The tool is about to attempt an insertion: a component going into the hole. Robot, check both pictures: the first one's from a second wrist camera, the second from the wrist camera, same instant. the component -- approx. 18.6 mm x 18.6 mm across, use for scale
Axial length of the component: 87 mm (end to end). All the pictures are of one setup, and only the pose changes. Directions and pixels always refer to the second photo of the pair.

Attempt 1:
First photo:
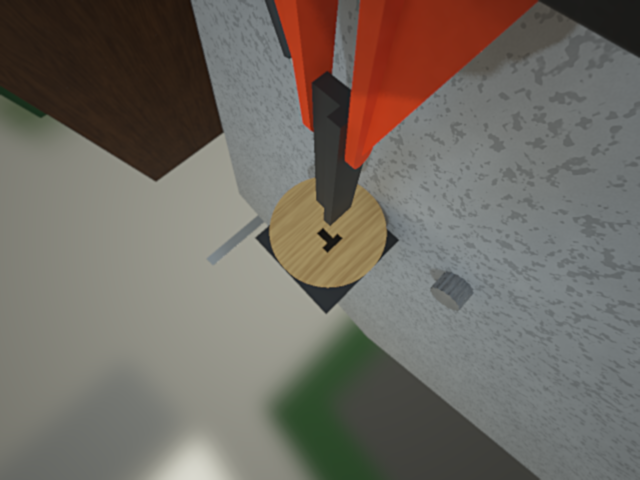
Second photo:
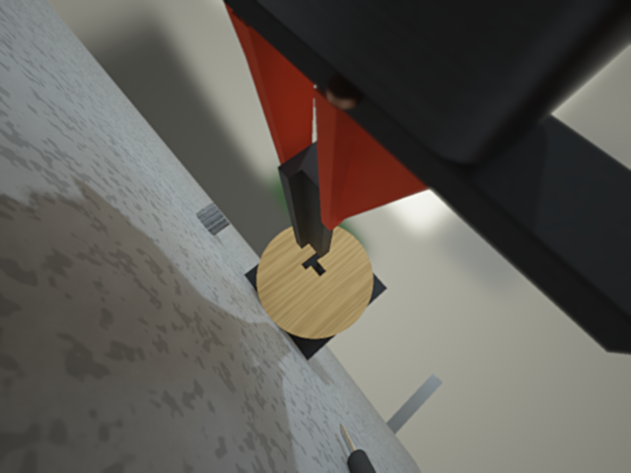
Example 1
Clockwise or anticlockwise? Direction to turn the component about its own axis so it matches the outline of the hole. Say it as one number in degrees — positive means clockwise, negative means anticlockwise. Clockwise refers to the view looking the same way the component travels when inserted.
0

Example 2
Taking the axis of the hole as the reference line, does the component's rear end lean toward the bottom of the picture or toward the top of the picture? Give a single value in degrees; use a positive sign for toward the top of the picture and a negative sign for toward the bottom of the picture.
0

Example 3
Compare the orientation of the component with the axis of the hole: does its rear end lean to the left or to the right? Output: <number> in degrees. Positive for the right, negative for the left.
0
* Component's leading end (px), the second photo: [316, 244]
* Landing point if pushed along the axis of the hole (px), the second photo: [316, 265]

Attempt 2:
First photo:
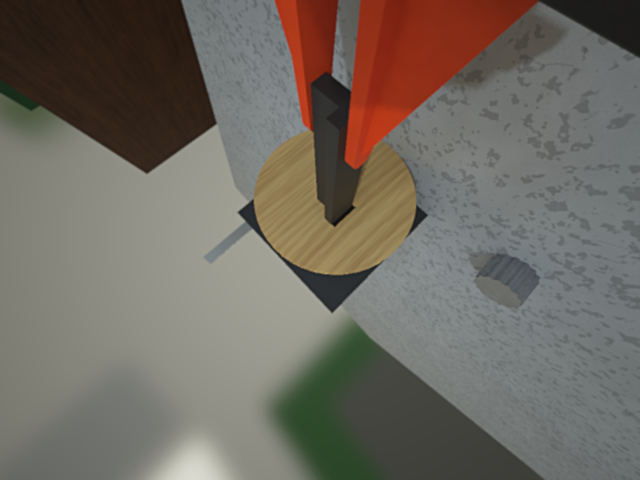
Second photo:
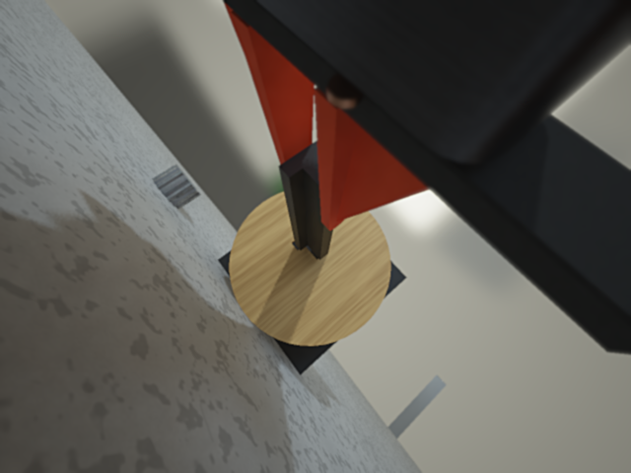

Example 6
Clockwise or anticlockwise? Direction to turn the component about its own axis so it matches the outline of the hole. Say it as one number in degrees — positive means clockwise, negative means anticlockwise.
0

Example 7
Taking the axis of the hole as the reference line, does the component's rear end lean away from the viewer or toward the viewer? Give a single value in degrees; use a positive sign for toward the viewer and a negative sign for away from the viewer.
-1

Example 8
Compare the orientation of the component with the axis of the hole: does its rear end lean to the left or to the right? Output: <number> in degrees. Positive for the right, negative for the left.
1
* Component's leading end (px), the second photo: [315, 246]
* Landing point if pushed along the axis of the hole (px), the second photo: [315, 246]

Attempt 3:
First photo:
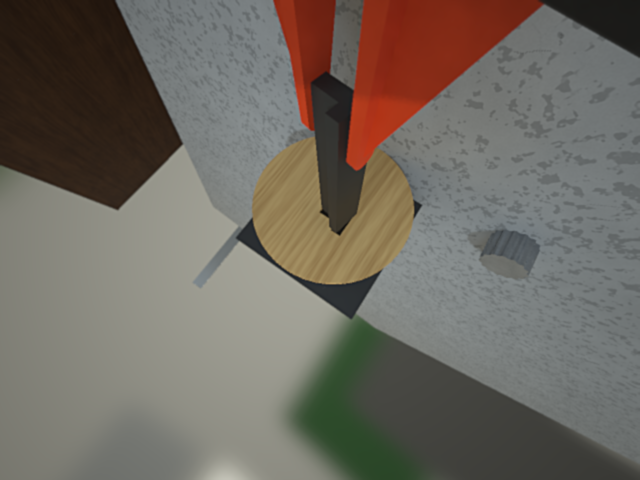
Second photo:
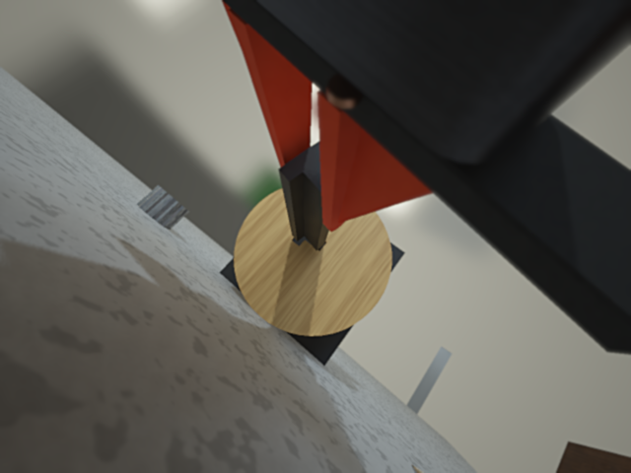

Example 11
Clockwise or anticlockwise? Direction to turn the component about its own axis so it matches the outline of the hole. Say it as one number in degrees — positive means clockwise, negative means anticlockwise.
-12

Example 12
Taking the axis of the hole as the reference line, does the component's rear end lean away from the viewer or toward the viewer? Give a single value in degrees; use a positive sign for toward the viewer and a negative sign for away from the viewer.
4

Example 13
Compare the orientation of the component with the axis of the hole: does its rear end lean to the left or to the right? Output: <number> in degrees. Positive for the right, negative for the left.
2
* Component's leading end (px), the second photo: [311, 237]
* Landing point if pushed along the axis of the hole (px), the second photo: [311, 238]

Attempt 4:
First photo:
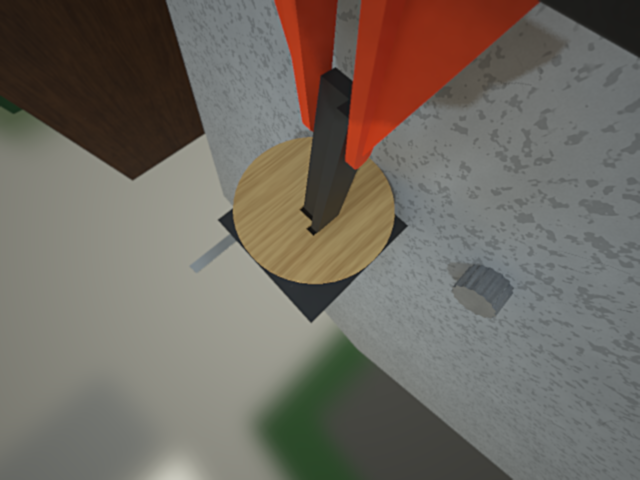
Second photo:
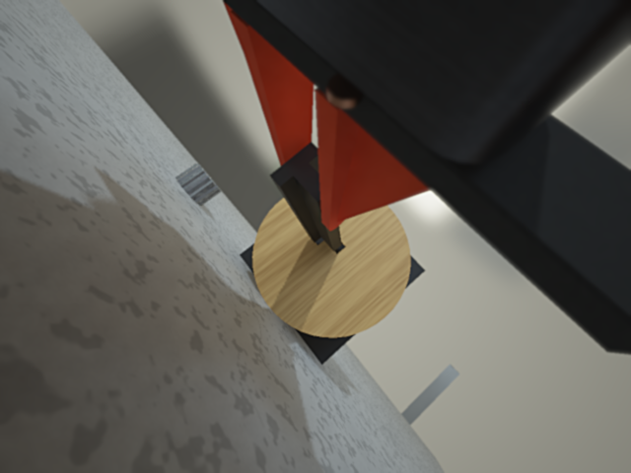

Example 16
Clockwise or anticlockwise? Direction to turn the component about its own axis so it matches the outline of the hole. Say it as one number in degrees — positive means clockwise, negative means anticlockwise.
0

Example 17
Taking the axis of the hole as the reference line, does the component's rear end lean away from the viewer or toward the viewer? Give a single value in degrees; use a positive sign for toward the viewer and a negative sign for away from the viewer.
2

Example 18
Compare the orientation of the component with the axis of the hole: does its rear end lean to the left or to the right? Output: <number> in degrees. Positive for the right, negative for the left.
-5
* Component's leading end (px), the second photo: [328, 237]
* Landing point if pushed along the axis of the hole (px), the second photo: [328, 239]
